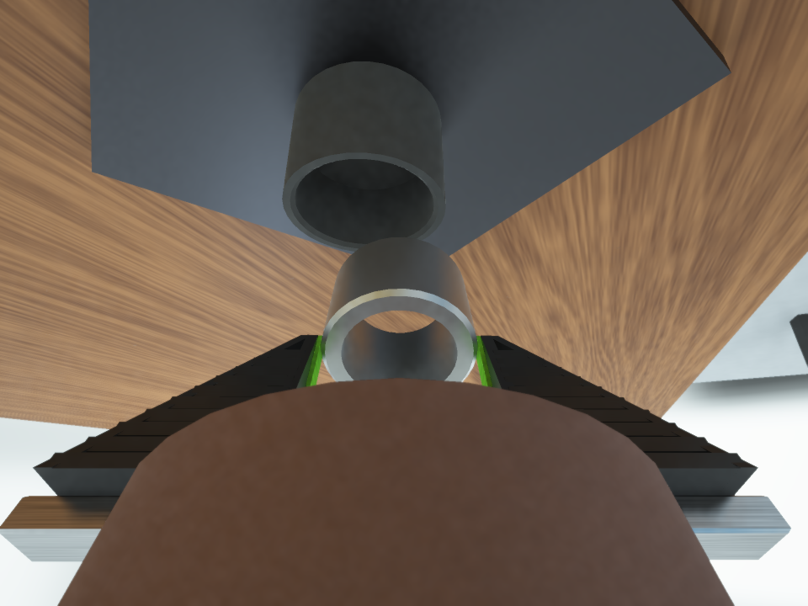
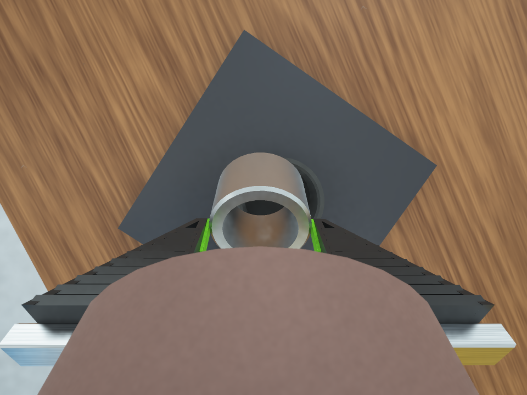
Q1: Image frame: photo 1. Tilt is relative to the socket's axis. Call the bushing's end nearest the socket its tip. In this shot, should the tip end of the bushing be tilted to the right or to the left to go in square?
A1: It should be tilted to the left.
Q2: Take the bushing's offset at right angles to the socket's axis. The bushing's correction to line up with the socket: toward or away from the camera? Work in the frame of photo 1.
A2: Toward
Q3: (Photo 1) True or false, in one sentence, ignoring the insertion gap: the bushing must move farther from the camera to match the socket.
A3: False, it must not move farther from the camera.
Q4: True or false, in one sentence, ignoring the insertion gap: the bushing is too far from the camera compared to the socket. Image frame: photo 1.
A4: True, it is too far from the camera.
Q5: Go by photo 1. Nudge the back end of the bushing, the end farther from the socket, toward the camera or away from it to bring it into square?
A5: Away from it
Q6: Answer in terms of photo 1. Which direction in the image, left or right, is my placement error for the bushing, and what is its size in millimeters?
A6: Right, 10.9 mm
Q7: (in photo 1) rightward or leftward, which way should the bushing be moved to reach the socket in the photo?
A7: leftward
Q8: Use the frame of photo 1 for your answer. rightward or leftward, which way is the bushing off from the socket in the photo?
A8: rightward
